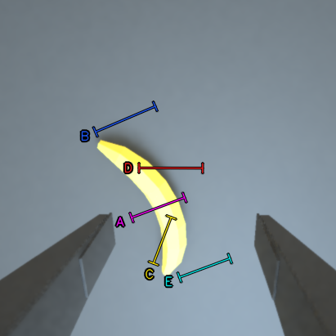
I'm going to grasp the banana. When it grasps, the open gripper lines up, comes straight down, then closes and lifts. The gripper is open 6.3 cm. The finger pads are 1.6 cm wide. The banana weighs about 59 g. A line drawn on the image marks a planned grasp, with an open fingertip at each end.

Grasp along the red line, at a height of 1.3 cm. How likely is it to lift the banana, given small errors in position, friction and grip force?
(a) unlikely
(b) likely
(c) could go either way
a
